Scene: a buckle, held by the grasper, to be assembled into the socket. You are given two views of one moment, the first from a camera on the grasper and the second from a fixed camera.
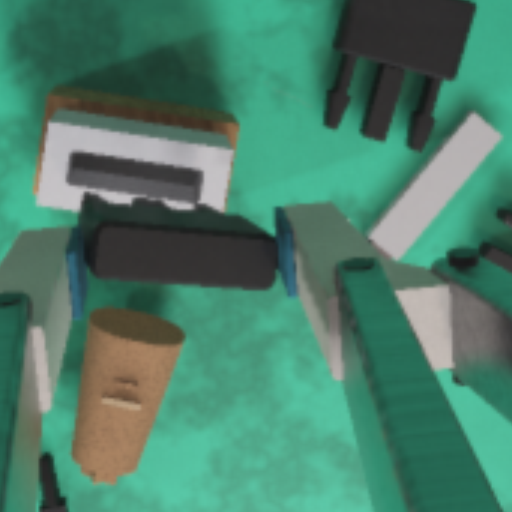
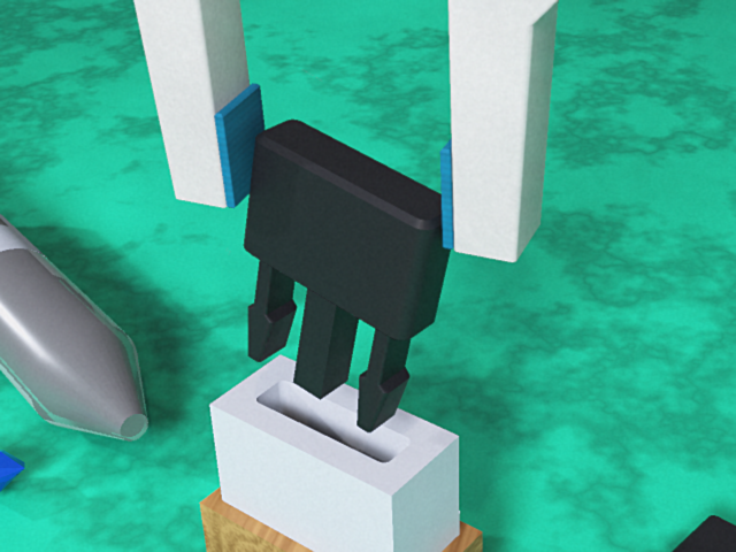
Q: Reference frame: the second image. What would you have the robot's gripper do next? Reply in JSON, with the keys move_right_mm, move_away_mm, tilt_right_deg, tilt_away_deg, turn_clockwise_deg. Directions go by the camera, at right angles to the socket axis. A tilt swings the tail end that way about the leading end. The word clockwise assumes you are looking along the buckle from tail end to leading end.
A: {"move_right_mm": 1.6, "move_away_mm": 6.0, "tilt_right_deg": -11, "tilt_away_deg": 4, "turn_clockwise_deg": 1}
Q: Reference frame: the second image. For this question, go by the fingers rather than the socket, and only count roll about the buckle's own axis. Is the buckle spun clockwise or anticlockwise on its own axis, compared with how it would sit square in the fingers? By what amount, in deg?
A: 13° clockwise
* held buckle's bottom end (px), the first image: x=143, y=214
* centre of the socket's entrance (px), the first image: x=135, y=177
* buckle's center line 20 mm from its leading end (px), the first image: x=162, y=232
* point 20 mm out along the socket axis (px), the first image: x=133, y=195
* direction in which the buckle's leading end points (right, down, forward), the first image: [-0.28, -0.07, 0.96]
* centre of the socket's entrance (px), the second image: x=331, y=419
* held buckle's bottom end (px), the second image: x=320, y=383
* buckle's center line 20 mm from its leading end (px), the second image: x=335, y=290
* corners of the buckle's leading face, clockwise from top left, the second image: x=246, y=355, x=274, y=337, x=396, y=413, x=369, y=434
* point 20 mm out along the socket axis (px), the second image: x=325, y=328
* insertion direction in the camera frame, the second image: [0.04, 0.85, 0.53]
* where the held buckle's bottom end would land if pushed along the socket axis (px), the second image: x=324, y=441
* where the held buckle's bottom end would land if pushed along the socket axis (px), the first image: x=144, y=202
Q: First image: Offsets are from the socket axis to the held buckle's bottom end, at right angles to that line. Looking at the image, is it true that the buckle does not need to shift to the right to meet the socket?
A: Yes
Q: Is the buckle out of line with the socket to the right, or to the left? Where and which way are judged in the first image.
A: right
